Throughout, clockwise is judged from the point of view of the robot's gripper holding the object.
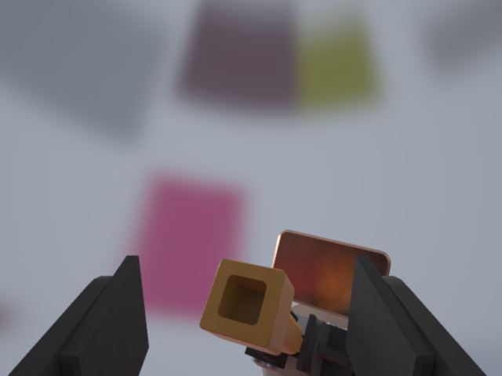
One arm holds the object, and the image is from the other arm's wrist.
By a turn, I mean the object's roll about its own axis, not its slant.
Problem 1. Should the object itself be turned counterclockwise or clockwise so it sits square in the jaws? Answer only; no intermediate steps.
counterclockwise

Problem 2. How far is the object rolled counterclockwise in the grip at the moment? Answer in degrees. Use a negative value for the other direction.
-4
